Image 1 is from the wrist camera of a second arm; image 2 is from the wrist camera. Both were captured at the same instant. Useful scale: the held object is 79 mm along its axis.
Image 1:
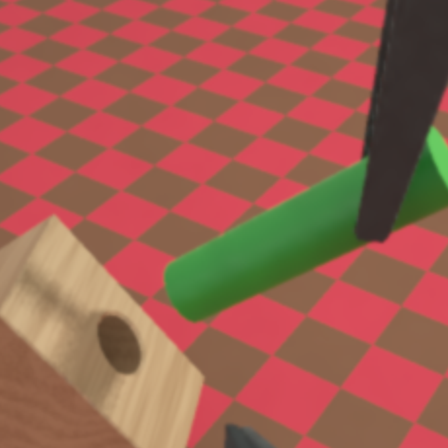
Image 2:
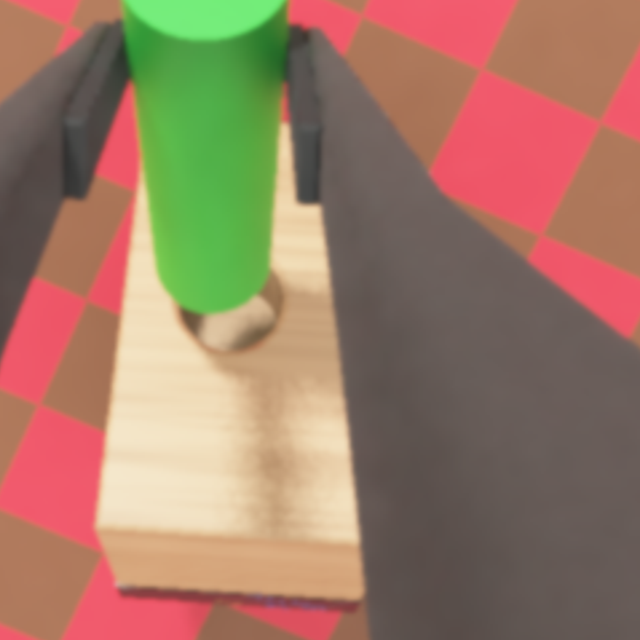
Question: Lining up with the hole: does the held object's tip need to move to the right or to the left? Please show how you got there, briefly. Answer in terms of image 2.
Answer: Tip at (212, 256), hole at (230, 295)
Gap along the axis ≈ 29.1 mm
Pushed straight in, it lands at (214, 320)
Its miss has a component of 16.1 px to the left
Scale that way ≈ 5.29 px/mm
Offset = 16.1 / 5.29 = 3.0 mm
Answer: Right

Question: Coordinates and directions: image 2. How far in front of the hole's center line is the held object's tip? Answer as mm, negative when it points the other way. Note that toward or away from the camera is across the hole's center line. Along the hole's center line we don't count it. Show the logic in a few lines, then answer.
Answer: Image 2: tip at (212, 256), hole at (230, 295)
Image 1: tip at (185, 291), hole at (122, 343)
Let g be the gap along the axis, d the offset away from image 2's camera, and s the offset to the right in image 2
s ≈ -3.0 mm
In image 2 it looks 6.2 mm out along the axis: 0.37 g + 0.93 d + 0.02 s = 6.2
In image 1 it looks 23.3 mm out along the axis: 0.81 g + 0.33 d - 0.49 s = 23.3
Solving: g = 28.9 mm, d = -4.8 mm
Answer: 4.8
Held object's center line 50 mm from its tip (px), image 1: (336, 216)
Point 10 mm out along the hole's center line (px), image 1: (145, 332)
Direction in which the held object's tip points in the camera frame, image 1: [-0.72, 0.33, 0.61]
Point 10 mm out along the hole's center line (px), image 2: (230, 274)
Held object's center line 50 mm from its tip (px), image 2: (208, 99)
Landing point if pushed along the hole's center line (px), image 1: (114, 327)
